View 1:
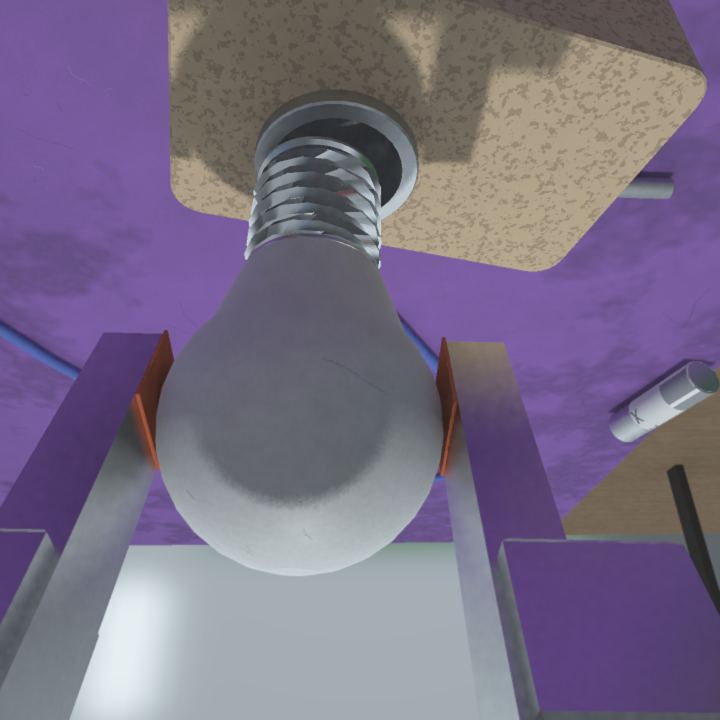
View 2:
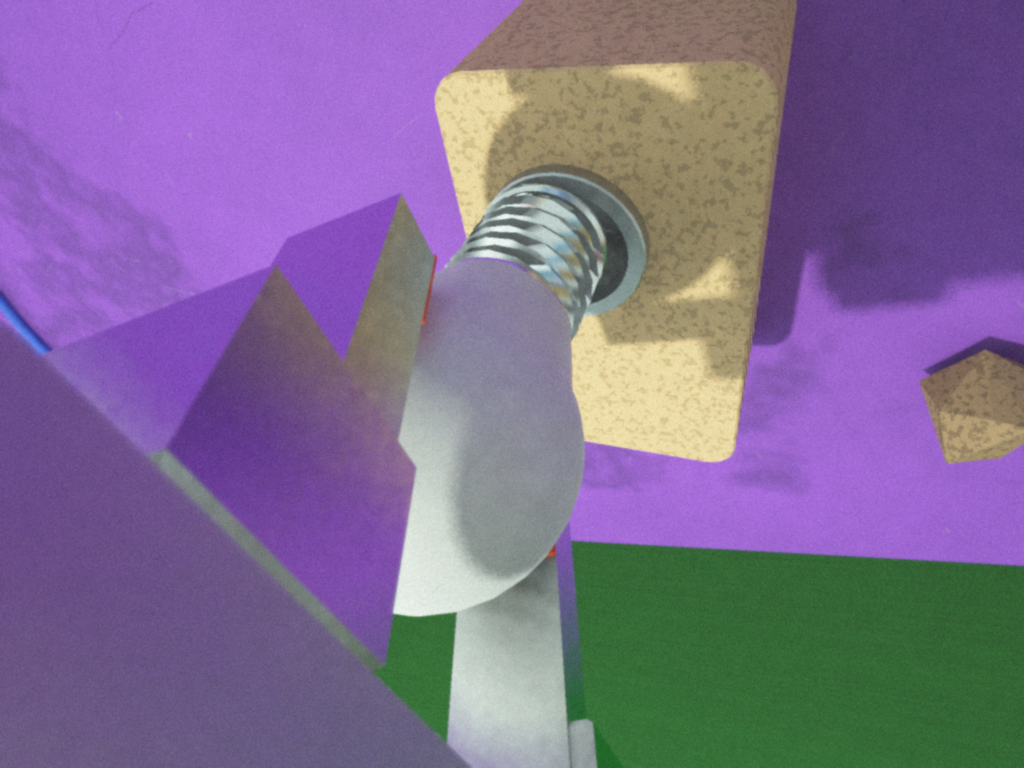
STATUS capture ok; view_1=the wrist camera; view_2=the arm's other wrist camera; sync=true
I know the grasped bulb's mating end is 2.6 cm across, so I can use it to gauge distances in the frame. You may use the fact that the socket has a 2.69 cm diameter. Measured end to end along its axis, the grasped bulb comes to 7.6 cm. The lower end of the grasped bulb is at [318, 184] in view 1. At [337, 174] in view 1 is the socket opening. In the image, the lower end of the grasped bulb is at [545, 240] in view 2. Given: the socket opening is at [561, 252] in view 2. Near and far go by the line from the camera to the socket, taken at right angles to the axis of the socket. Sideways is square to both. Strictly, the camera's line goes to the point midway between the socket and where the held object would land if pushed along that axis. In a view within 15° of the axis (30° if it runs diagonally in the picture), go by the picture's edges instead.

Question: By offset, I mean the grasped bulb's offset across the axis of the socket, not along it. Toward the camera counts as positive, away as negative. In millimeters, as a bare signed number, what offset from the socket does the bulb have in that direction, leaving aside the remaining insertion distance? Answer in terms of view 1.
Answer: -1.9

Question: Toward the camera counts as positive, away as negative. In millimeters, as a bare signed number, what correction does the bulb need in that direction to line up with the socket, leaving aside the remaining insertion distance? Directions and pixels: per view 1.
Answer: 1.9

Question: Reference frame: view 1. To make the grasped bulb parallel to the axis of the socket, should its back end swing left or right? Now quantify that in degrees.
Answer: right, 1°

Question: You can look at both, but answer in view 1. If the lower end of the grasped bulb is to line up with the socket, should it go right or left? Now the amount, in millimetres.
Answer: right, 3.6 mm

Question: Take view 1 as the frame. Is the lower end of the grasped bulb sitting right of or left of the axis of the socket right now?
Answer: left

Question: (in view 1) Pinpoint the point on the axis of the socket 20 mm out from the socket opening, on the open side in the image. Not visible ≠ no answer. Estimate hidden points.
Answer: [335, 249]

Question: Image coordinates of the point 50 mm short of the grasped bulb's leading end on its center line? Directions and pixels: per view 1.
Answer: [304, 402]

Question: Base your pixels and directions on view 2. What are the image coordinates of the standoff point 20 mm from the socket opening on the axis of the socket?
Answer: [529, 315]

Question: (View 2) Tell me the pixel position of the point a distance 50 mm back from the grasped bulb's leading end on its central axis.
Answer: [439, 426]

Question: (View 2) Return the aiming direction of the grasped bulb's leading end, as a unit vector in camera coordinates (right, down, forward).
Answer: [0.35, -0.68, 0.64]

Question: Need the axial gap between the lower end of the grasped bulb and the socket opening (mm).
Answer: 1.2 mm

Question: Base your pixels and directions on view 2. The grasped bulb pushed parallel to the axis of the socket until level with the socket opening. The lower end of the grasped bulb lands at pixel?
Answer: [547, 237]

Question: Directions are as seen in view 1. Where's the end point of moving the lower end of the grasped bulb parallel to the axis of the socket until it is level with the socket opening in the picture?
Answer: [319, 180]

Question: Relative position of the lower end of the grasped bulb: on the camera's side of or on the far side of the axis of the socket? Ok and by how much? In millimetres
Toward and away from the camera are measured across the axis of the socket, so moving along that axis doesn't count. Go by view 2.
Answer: camera's side, 1.5 mm

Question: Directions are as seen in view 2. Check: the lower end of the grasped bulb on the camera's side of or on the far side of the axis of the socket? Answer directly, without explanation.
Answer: camera's side

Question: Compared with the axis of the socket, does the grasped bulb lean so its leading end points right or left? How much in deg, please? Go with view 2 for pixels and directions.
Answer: right, 1°

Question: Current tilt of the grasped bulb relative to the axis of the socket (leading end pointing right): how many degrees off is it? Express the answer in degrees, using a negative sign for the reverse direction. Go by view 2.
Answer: +1
